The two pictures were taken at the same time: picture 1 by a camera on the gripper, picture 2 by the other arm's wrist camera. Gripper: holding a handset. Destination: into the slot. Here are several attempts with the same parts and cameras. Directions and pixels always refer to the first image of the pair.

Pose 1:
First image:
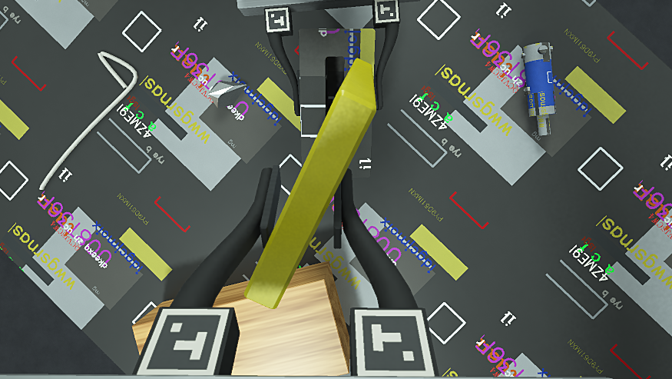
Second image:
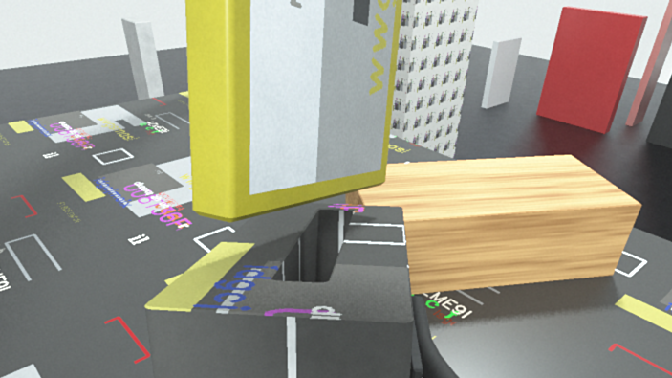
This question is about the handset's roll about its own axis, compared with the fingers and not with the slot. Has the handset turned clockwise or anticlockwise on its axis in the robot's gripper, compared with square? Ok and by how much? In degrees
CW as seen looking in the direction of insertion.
Clockwise, 24.8°

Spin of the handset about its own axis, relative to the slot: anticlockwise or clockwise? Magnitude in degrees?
Clockwise, 24.8°

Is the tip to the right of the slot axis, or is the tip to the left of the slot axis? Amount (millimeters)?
Right, 3.2 mm

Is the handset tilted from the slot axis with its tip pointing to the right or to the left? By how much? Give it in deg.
Right, 2.8°
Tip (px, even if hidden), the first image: (339, 114)
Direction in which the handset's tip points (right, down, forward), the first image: [0.09, -0.29, 0.95]

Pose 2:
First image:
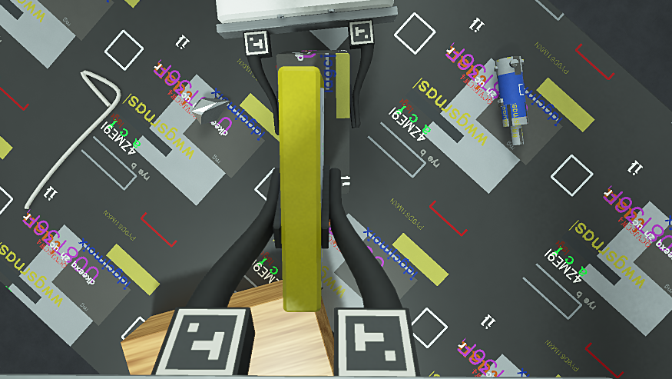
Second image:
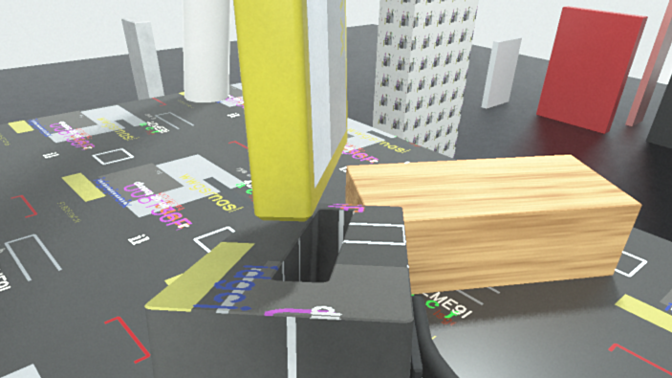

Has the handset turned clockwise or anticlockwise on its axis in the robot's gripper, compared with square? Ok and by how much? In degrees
Anticlockwise, 0.1°

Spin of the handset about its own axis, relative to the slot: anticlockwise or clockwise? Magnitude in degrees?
Clockwise, 0.8°

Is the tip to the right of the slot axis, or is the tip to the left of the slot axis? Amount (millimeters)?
Right, 2.1 mm

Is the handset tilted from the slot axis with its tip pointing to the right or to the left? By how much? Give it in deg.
Left, 1.1°
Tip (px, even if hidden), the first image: (315, 136)
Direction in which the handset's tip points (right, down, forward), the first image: [-0.01, -0.17, 0.99]

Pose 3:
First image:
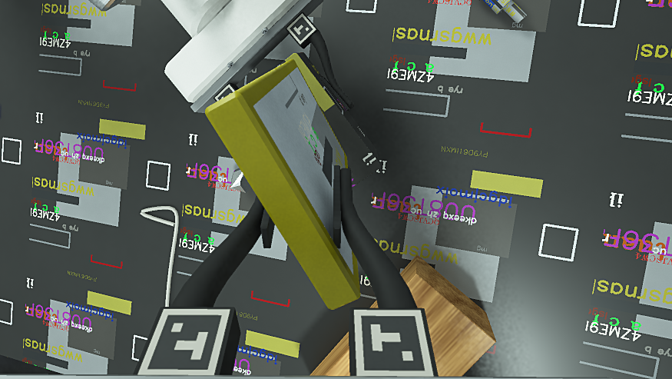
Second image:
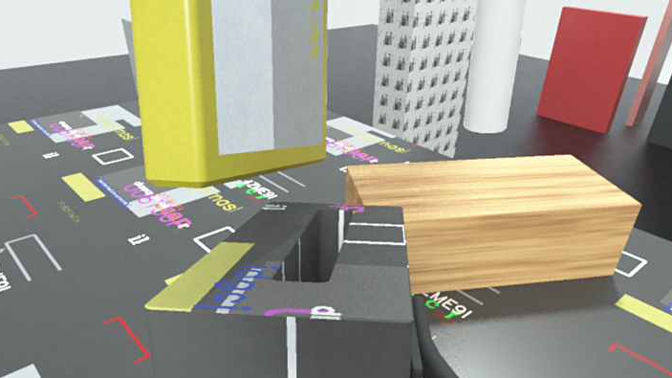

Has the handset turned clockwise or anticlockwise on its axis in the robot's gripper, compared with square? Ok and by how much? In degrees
Anticlockwise, 28.1°

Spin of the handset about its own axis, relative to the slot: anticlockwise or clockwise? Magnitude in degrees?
Clockwise, 9.2°

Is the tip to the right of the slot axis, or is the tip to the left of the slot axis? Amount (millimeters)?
Right, 0.8 mm

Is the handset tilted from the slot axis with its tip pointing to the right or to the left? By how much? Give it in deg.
Left, 1.6°
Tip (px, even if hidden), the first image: (313, 113)
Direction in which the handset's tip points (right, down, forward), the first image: [0.00, -0.30, 0.96]

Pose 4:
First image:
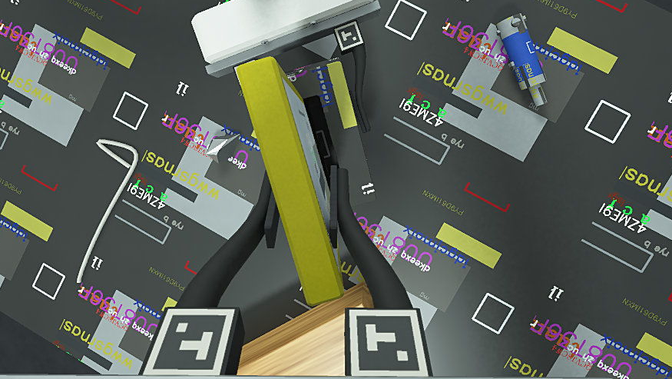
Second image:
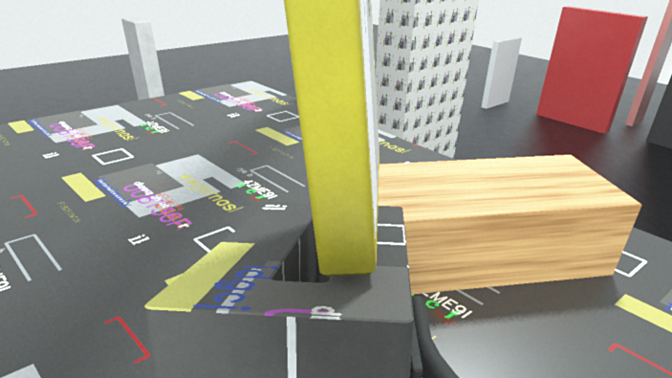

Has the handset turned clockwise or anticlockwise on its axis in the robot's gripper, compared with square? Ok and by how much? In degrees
Anticlockwise, 16.3°

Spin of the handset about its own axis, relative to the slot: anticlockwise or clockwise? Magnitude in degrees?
Anticlockwise, 0.7°

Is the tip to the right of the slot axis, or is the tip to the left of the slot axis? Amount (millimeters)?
Left, 9.2 mm
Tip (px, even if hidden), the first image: (309, 153)
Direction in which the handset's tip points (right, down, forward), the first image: [-0.02, -0.07, 1.00]

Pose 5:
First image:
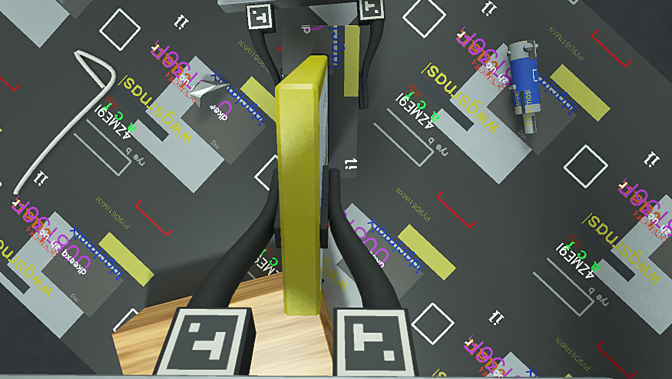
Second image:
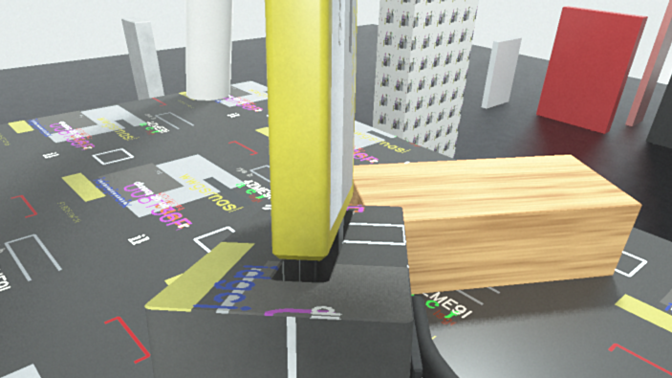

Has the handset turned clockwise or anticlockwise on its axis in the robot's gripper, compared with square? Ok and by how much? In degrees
0.0°

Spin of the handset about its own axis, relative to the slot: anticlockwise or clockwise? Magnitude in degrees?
0.0°

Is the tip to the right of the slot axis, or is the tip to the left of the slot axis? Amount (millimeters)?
0.0 mm

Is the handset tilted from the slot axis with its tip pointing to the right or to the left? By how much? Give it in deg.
0.0°
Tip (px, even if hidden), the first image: (318, 113)
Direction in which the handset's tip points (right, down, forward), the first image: [0.00, -0.30, 0.96]

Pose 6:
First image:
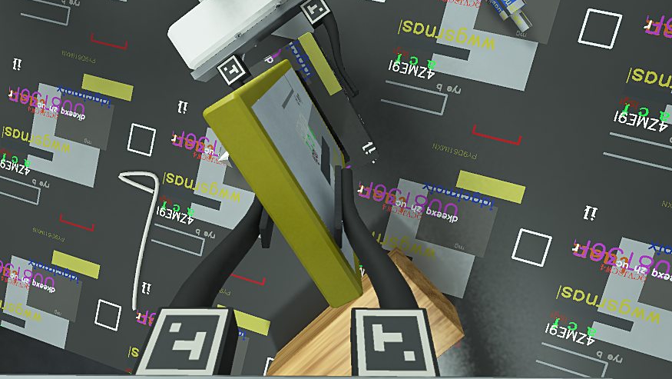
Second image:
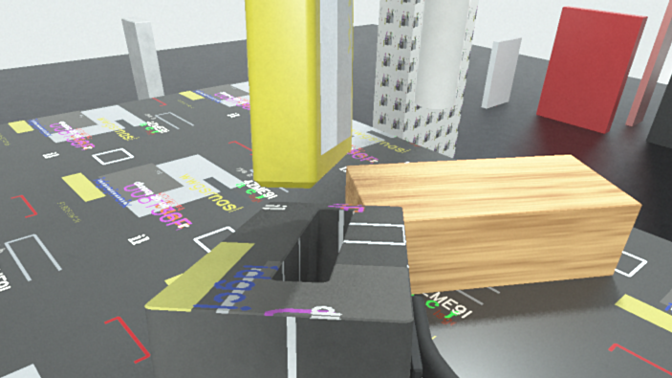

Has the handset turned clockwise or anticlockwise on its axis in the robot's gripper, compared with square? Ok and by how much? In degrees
Anticlockwise, 29.3°

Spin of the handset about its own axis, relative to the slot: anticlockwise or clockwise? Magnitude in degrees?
Clockwise, 0.5°

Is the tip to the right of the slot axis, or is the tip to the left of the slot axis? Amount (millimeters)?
Left, 4.5 mm

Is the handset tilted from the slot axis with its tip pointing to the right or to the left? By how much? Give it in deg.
Left, 0.7°
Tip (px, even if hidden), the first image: (309, 113)
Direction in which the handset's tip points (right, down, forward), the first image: [-0.02, -0.30, 0.95]
